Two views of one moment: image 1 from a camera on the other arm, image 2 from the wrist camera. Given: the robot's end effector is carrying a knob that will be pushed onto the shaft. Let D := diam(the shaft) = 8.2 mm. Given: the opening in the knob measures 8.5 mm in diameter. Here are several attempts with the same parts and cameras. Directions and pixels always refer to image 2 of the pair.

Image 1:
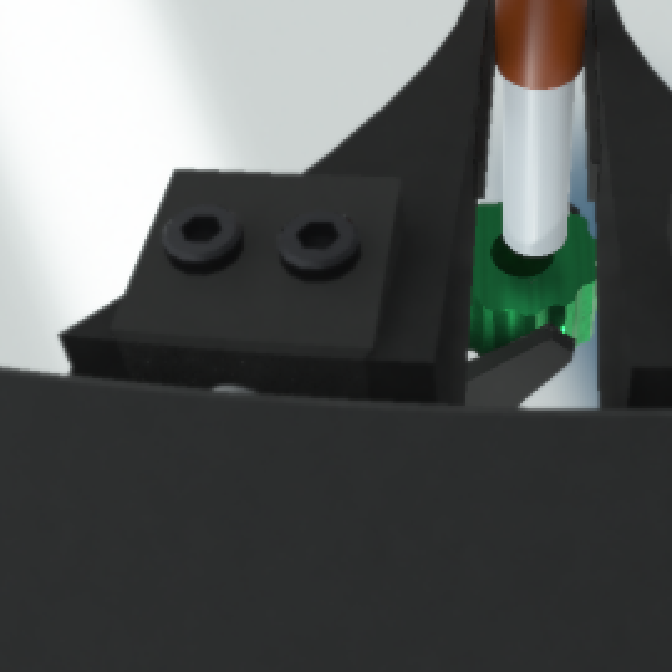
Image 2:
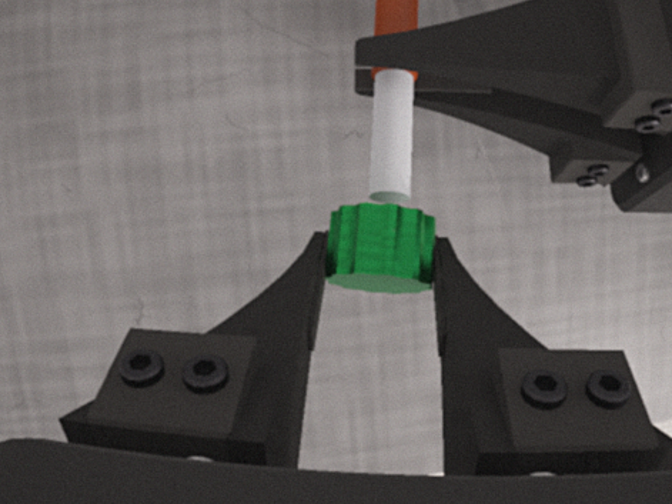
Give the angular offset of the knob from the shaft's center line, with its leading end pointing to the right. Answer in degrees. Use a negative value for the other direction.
2

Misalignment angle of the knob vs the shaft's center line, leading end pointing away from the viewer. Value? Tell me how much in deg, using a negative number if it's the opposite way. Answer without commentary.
0

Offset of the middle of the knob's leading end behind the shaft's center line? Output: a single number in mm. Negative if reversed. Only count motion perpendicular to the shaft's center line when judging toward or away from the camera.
-1.6

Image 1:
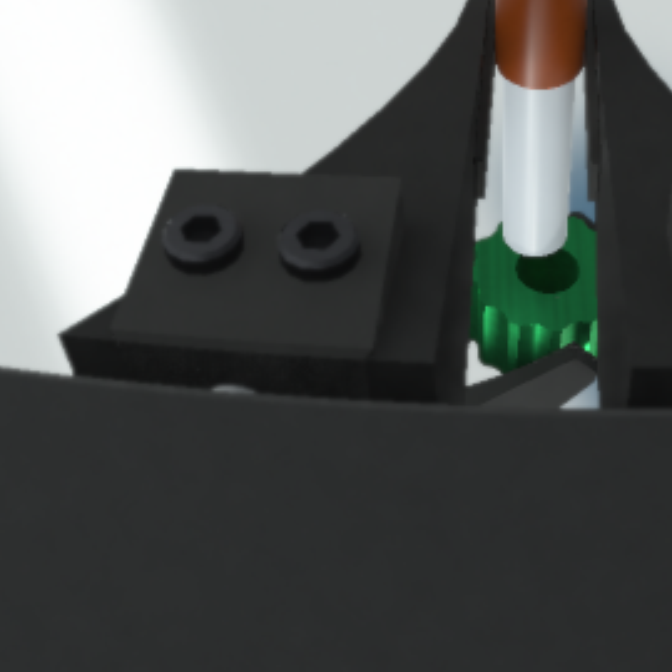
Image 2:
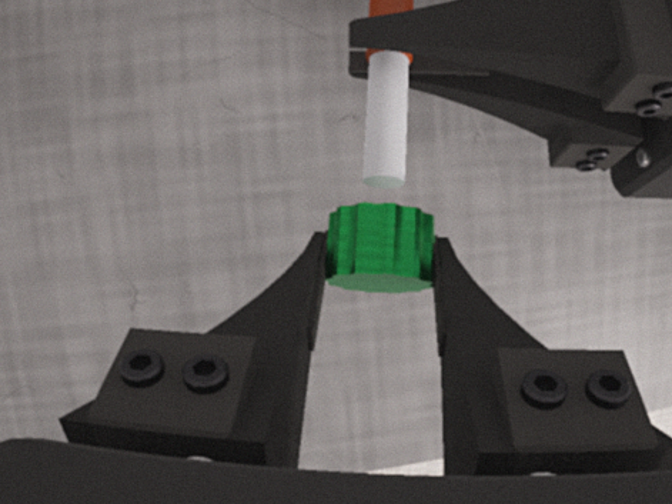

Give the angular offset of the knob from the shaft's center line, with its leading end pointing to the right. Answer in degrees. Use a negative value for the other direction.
0

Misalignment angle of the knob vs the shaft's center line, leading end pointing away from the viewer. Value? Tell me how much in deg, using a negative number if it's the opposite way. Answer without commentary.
2

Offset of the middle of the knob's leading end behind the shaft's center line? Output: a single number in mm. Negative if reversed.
1.8

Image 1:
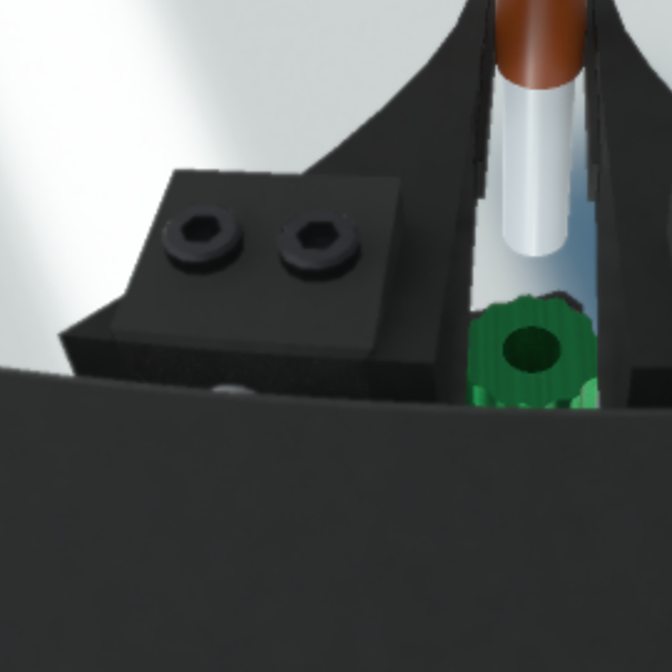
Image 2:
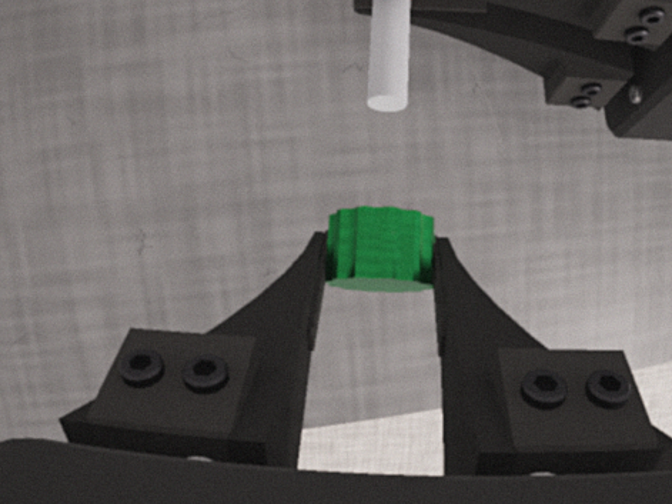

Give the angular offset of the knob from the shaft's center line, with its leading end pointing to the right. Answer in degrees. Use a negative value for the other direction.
0

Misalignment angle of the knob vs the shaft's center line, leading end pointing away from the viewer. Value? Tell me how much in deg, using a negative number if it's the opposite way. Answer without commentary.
0

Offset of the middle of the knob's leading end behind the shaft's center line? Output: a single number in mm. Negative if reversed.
0.0
